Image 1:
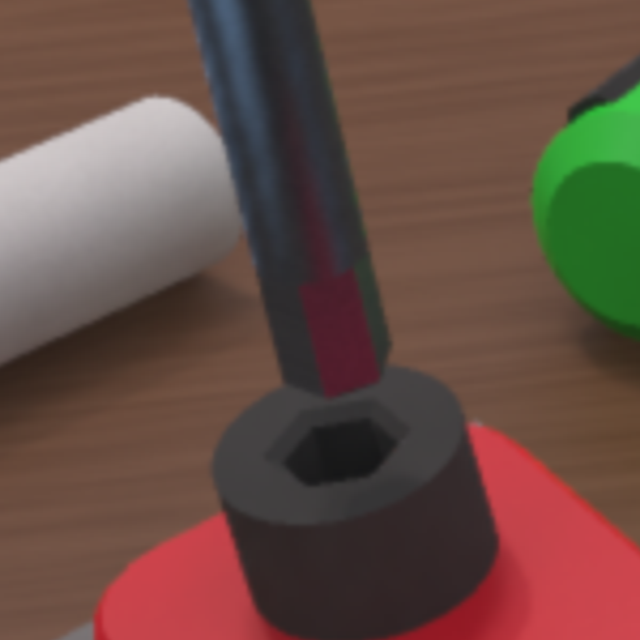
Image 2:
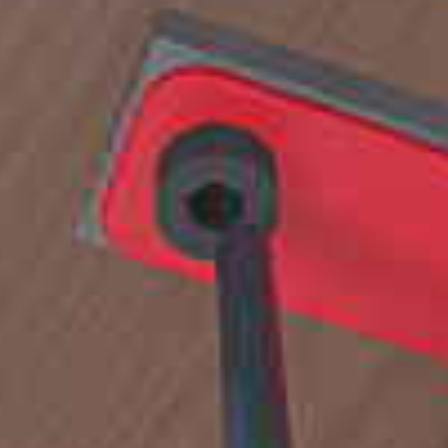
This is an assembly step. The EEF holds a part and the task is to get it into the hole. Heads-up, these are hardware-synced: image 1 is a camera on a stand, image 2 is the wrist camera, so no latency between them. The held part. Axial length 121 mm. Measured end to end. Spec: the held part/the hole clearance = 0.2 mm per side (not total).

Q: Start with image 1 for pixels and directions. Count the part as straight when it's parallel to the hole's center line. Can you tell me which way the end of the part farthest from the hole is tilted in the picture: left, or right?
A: Right
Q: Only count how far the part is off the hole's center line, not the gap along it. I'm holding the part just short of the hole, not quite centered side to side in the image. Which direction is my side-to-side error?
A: Rightward.
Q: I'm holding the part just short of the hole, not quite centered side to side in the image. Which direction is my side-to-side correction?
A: Leftward.
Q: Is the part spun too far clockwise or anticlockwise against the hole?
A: anticlockwise
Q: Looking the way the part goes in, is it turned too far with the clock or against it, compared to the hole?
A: Against it
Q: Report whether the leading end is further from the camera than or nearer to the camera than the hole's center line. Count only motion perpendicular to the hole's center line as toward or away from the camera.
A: nearer
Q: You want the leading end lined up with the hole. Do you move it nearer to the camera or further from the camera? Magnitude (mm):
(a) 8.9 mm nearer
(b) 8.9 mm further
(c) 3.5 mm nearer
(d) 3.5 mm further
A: d
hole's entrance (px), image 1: (336, 442)
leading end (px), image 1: (339, 370)
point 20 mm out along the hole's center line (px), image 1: (265, 211)
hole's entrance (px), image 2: (216, 209)
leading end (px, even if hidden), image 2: (242, 244)
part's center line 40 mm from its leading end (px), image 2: (255, 403)
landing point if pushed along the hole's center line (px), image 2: (242, 215)
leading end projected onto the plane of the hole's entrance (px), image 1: (367, 464)
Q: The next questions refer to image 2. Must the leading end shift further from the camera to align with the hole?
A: no
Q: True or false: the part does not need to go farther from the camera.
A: True
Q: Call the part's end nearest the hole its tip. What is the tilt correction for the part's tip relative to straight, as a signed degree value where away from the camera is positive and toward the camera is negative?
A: -2.0°
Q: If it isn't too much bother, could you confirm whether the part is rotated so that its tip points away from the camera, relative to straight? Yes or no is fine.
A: Yes
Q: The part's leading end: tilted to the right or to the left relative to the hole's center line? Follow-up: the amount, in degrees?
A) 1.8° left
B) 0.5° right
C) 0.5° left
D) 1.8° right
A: A
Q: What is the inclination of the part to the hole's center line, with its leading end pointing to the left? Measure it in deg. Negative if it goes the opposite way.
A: 1.8
